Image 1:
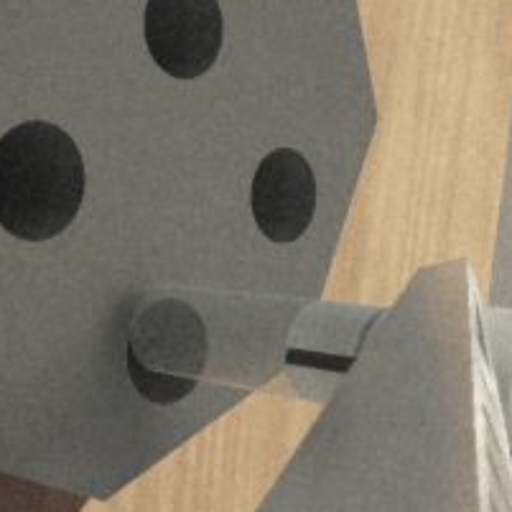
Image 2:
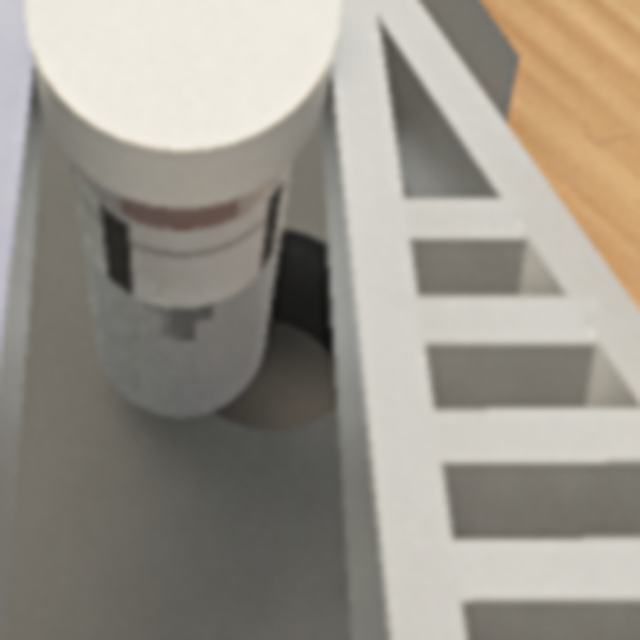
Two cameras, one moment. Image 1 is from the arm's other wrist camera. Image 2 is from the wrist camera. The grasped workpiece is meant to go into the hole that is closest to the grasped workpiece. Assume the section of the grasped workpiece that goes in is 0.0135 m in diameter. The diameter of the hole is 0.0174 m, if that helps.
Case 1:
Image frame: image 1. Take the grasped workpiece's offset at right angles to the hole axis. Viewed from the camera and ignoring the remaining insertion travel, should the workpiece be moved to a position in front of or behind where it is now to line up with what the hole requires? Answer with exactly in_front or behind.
behind
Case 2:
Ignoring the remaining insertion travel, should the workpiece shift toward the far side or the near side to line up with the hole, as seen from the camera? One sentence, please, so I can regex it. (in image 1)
It should shift toward the far side.
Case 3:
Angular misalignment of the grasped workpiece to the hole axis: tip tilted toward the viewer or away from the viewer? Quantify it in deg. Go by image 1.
0.0 deg
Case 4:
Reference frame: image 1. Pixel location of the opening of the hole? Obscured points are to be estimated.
[168, 351]
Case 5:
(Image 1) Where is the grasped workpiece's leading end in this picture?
[159, 327]
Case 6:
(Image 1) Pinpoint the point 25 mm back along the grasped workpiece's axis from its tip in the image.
[274, 344]
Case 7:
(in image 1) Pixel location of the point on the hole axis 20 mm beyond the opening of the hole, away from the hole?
[253, 366]
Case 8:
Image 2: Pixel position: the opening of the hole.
[272, 327]
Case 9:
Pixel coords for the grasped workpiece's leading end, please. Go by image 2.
[181, 336]
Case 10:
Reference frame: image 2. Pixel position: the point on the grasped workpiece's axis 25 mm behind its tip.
[181, 245]
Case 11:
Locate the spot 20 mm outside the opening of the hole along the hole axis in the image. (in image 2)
[283, 257]
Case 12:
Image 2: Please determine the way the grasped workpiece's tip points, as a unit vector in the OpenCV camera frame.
[-0.05, 0.42, 0.91]
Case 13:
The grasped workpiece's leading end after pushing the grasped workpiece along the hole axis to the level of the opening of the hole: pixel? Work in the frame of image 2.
[180, 353]
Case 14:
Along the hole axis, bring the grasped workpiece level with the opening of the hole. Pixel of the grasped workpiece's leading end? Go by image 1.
[138, 324]
